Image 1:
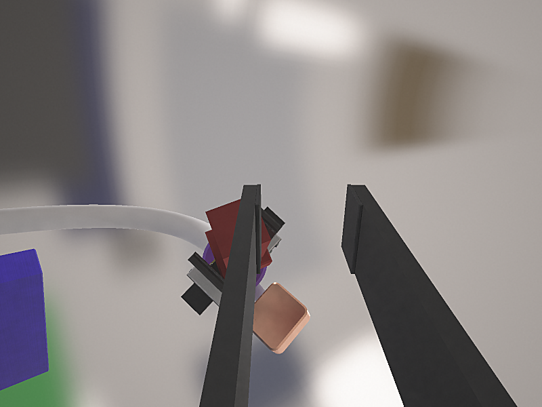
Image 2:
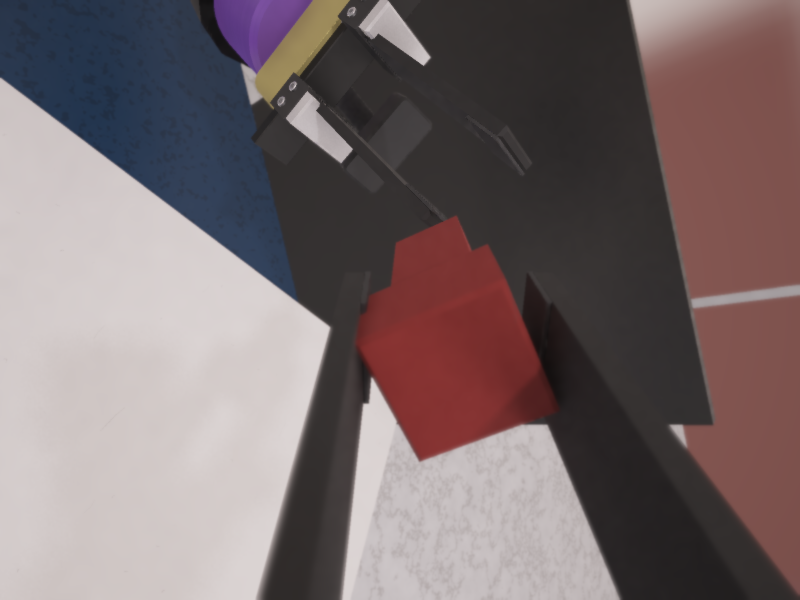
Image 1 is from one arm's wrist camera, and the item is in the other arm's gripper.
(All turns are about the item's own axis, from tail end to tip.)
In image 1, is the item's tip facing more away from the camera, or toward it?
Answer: Toward
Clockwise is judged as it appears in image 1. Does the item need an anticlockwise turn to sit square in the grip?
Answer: Yes
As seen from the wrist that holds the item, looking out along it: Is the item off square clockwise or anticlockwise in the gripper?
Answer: Anticlockwise
